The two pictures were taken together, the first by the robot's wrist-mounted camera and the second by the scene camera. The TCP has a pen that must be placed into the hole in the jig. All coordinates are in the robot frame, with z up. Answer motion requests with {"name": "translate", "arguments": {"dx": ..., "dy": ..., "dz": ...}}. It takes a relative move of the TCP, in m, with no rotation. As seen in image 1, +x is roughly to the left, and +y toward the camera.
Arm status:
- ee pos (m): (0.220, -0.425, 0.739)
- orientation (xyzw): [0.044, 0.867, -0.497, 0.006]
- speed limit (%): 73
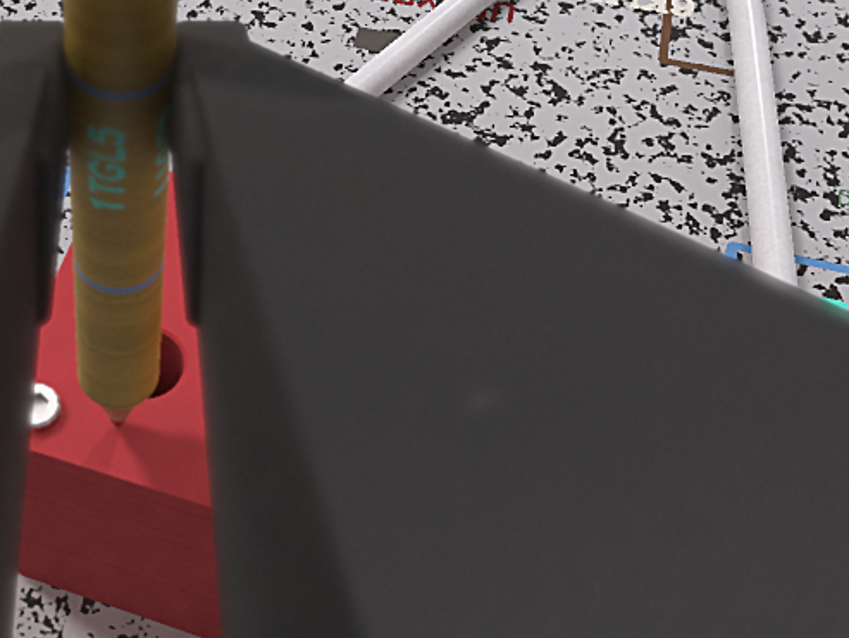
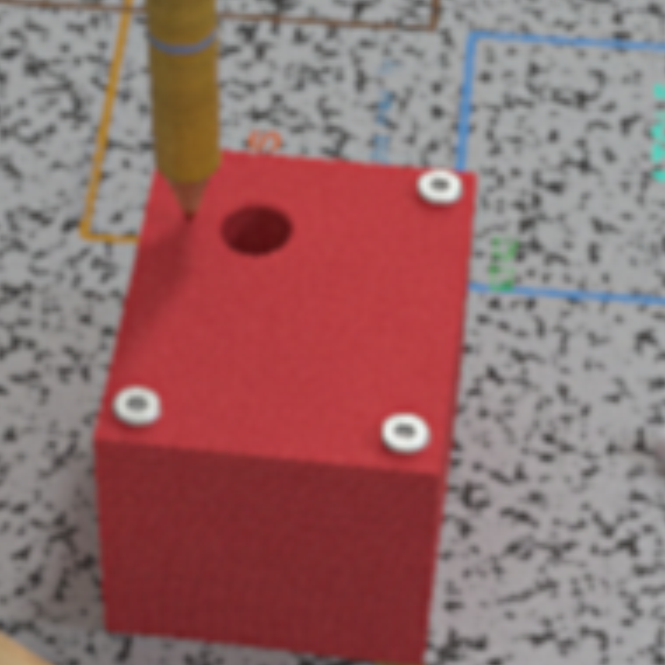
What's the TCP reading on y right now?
-0.425 m
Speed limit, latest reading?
73%
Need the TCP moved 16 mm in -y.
{"name": "translate", "arguments": {"dx": 0.000, "dy": -0.016, "dz": 0.000}}
